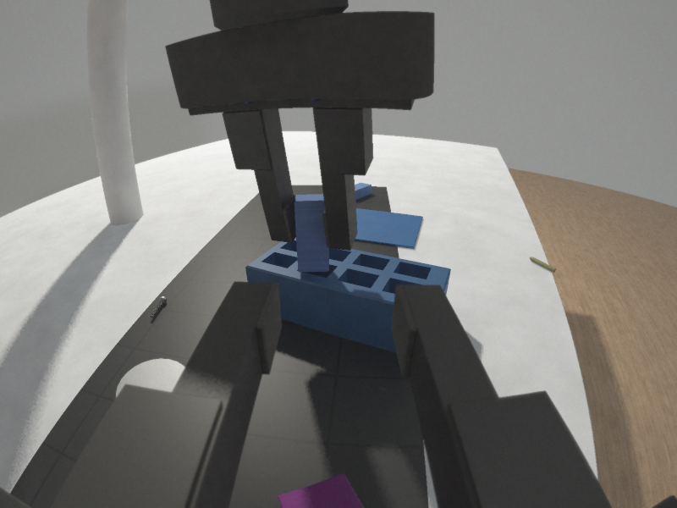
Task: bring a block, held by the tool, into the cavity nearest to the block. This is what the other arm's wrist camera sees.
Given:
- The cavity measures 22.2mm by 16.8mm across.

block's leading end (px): x=313, y=267
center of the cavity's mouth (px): x=317, y=268
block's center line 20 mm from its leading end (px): x=312, y=238
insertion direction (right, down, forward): [0.00, 0.89, 0.45]
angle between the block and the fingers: 16°
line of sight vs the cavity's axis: 61°
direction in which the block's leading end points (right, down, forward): [0.00, 0.89, 0.45]
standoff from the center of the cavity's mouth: 3 mm
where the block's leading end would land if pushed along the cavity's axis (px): x=313, y=270
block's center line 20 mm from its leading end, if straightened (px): x=312, y=238
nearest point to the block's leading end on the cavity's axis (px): x=317, y=265
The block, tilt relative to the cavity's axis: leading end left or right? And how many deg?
0°
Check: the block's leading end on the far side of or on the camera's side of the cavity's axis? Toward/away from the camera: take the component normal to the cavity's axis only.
camera's side
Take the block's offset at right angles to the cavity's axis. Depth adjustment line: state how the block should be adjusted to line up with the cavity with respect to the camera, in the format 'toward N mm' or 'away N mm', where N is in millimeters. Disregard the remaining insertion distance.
away 3 mm
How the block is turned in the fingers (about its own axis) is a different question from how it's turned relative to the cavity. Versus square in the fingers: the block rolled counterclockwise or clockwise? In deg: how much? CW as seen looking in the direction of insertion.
21° counterclockwise
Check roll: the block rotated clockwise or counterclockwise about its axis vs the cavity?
counterclockwise
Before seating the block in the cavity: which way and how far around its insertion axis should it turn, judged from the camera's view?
clockwise 28°
